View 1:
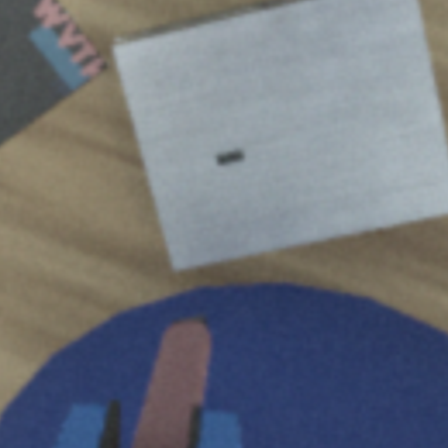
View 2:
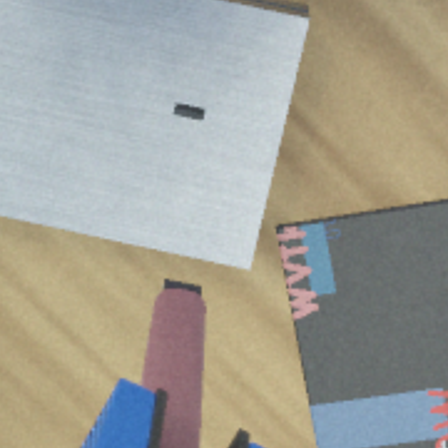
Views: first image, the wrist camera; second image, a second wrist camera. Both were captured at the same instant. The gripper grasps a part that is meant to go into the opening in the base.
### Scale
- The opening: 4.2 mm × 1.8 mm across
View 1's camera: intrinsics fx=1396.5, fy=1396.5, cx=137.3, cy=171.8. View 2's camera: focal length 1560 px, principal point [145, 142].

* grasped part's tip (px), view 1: [190, 322]
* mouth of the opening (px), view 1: [230, 157]
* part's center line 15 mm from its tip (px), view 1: [178, 381]
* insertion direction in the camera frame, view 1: [0.09, -0.31, 0.94]
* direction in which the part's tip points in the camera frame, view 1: [0.12, -0.30, 0.95]
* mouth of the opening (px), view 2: [189, 111]
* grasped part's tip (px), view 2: [182, 287]
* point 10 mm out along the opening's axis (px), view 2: [184, 134]
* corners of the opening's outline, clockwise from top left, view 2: [175, 102], [205, 108], [203, 121], [173, 114]
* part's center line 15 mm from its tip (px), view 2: [174, 358]
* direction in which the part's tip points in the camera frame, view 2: [0.07, -0.34, 0.94]
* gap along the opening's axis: 0.0579 m
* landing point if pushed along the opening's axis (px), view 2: [211, 114]
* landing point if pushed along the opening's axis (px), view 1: [211, 162]
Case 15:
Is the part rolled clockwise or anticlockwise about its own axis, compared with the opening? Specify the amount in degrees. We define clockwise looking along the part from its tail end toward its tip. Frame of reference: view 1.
1° anticlockwise
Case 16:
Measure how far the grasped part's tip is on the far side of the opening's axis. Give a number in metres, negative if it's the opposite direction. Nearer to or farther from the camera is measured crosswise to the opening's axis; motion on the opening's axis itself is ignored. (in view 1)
0.0012
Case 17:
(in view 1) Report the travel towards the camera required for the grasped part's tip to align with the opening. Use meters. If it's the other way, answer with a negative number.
0.0012
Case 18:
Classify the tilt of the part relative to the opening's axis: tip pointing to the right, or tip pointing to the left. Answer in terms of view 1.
right
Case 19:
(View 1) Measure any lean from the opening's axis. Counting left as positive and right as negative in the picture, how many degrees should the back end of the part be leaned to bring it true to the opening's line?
-2°
